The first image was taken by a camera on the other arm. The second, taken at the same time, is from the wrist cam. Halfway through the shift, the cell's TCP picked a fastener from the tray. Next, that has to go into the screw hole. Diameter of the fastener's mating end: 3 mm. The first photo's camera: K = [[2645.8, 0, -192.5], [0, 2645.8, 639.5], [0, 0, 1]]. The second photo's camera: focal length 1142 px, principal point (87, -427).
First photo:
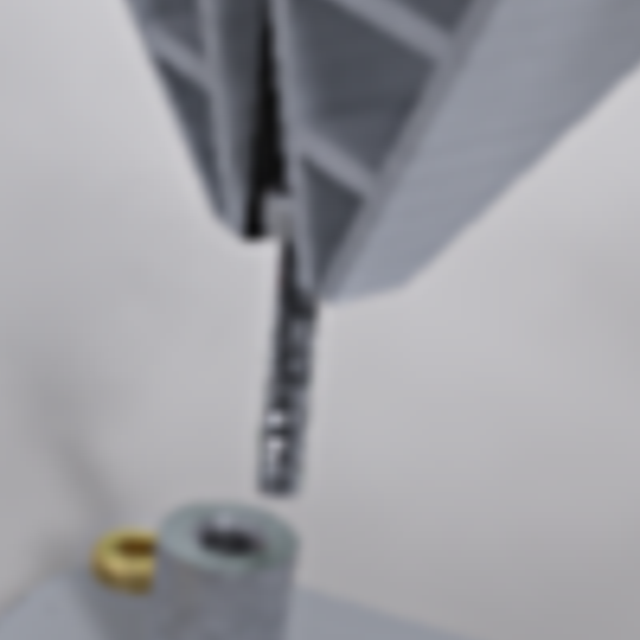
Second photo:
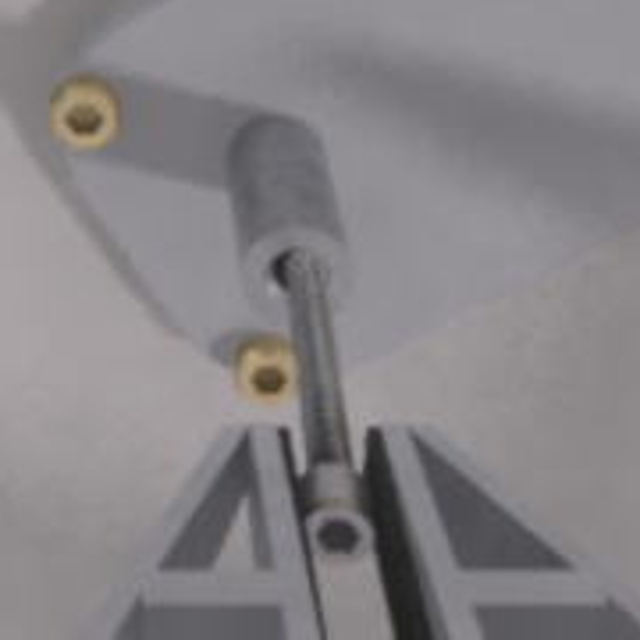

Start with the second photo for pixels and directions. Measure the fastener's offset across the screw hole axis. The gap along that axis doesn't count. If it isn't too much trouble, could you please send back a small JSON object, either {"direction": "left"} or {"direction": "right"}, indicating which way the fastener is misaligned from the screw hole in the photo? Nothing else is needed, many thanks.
{"direction": "right"}
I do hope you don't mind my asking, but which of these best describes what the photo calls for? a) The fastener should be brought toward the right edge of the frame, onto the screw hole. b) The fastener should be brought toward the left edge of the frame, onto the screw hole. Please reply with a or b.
b
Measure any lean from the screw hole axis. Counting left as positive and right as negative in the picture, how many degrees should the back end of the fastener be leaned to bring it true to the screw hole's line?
-3°
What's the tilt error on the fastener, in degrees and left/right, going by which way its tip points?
3° right
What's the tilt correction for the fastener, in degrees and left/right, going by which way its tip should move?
3° left
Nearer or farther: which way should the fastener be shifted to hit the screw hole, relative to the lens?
Farther
